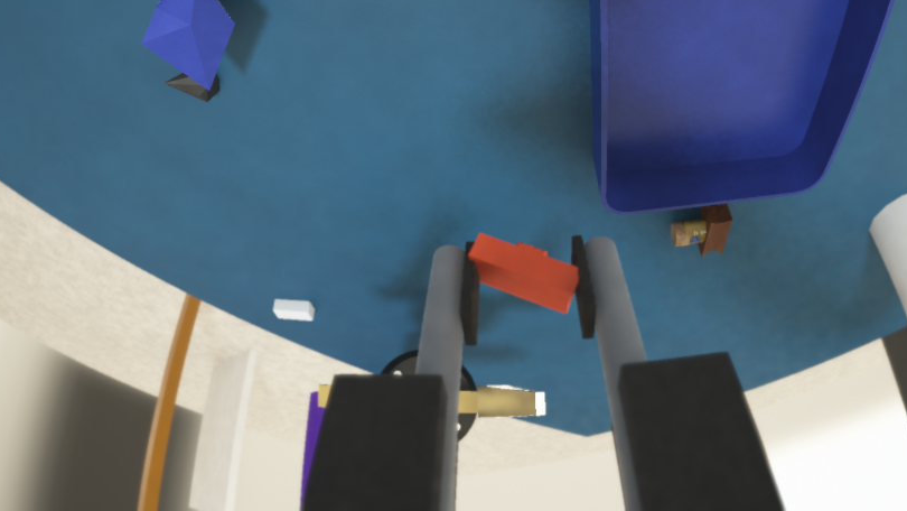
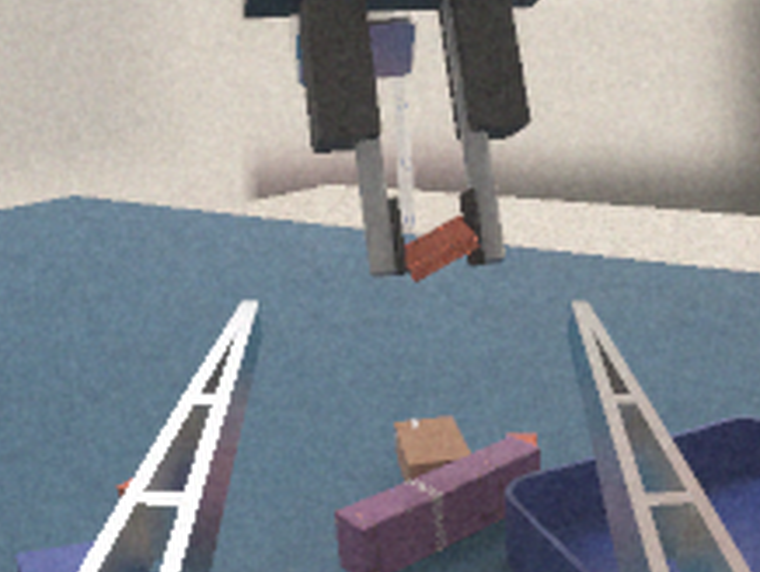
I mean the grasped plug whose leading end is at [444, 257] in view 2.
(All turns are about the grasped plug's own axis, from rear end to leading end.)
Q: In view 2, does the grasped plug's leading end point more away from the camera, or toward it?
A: toward
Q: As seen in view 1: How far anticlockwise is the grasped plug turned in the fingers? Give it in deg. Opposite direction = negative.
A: -25
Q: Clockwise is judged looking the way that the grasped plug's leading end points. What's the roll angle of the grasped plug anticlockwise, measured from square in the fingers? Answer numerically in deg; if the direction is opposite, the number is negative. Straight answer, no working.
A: -25
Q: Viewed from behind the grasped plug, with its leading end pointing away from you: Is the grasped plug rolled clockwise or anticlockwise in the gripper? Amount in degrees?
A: clockwise, 25°
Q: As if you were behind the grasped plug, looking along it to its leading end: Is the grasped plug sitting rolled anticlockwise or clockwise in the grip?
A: clockwise
